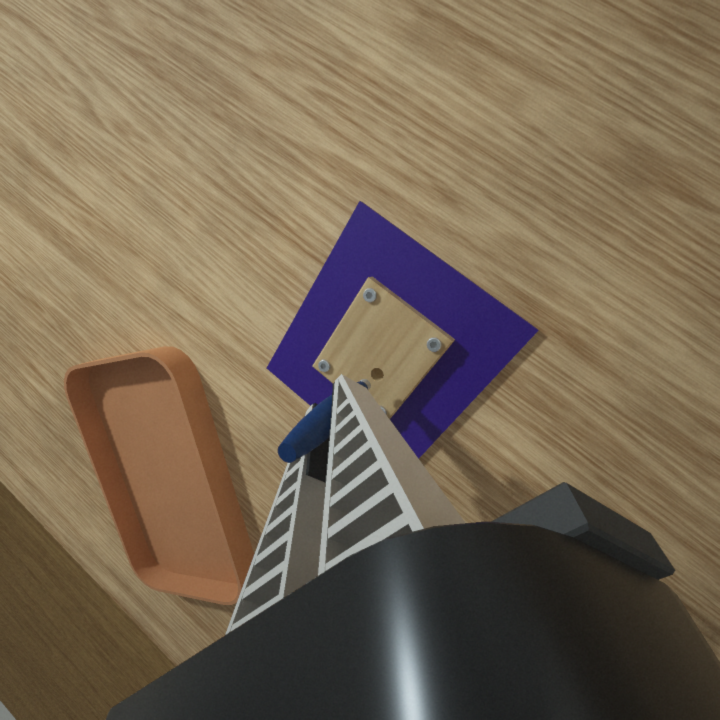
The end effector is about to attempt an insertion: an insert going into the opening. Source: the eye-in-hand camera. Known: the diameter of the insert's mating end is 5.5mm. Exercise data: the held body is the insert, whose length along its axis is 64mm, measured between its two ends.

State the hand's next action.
Move the insert 1.8 mm right and 1.6 mm up in the image. Then push it straight in.
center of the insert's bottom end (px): (365, 384)
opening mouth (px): (377, 374)
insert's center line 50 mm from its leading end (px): (310, 432)
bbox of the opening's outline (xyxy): [370, 368, 383, 381]
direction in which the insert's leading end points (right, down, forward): [0.36, -0.24, 0.90]
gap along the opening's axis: 10.8 mm
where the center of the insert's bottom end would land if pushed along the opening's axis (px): (373, 377)
